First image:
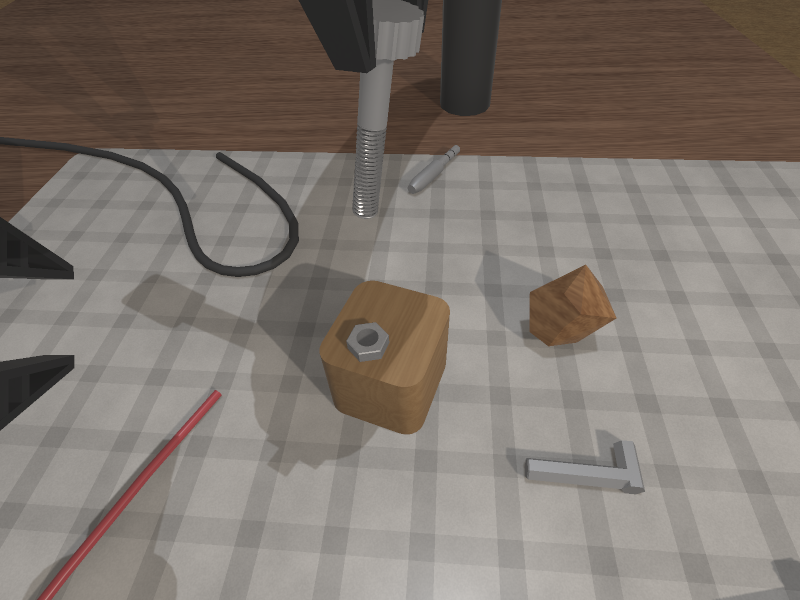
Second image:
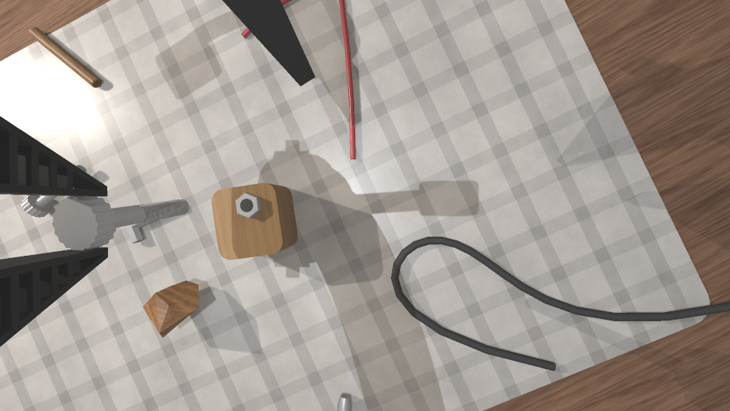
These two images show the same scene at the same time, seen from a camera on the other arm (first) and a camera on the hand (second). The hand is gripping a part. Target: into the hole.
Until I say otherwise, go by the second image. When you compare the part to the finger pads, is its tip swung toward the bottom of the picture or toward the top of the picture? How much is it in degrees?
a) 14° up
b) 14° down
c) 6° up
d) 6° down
c
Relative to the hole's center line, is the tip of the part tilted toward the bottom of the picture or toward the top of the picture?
Up
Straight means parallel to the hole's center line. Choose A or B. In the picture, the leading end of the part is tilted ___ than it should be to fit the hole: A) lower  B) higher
B
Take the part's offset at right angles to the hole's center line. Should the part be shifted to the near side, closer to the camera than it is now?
Yes
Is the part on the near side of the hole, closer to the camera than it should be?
No
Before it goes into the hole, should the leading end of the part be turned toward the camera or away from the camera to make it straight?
away
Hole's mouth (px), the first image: [367, 337]
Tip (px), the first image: [365, 211]
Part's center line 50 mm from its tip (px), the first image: [379, 33]
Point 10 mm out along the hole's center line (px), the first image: [365, 322]
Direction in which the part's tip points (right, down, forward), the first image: [-0.13, 0.68, 0.72]
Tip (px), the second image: [182, 206]
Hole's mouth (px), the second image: [246, 205]
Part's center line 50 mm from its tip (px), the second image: [89, 222]
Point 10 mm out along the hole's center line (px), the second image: [240, 205]
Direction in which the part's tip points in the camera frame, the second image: [0.19, -0.11, 0.97]
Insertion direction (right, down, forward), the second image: [0.08, -0.01, 1.00]
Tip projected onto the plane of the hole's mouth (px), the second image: [239, 206]
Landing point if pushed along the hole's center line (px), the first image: [379, 341]
